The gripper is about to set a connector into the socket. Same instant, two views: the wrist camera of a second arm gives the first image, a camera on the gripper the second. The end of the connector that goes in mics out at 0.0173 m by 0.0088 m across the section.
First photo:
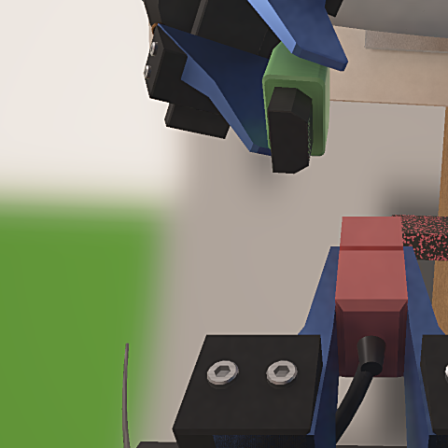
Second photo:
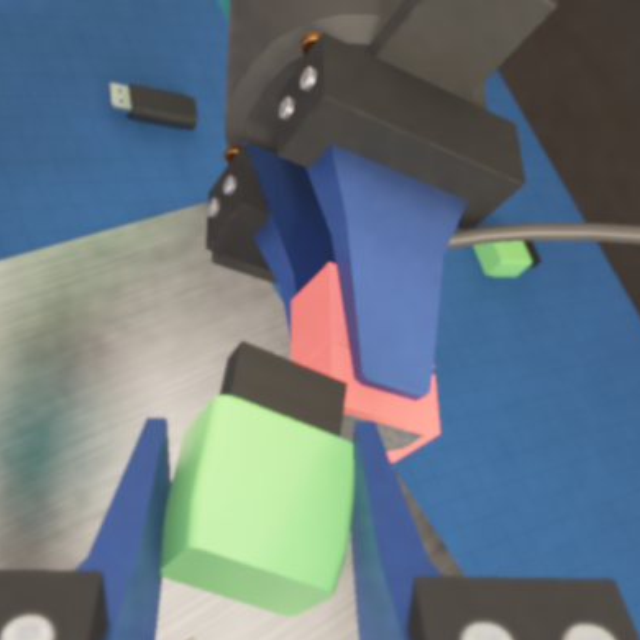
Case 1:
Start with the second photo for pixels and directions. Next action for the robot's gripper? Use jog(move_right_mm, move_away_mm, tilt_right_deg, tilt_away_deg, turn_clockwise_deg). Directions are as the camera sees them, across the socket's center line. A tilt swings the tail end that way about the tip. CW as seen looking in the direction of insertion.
jog(13.1, 31.2, 8, 4, 4)
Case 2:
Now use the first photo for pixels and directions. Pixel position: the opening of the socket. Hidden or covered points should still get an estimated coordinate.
[371, 254]
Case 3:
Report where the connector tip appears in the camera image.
[288, 144]
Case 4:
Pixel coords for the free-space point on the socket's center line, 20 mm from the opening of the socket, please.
[371, 212]
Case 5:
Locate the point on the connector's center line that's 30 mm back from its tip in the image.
[303, 83]
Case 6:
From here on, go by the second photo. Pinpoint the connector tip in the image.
[282, 374]
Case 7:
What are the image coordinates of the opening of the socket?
[365, 434]
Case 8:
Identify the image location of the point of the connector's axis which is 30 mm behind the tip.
[248, 562]
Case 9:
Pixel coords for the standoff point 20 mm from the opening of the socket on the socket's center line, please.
[369, 540]
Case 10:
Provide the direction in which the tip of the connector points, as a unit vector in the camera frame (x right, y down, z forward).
[0.16, -0.84, 0.51]
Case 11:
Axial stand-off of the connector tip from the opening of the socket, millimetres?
5.2 mm
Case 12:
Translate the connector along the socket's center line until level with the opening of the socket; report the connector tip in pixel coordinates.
[282, 344]
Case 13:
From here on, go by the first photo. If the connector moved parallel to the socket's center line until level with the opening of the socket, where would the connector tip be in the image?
[285, 154]
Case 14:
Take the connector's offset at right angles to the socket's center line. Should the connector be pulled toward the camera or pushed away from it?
pushed
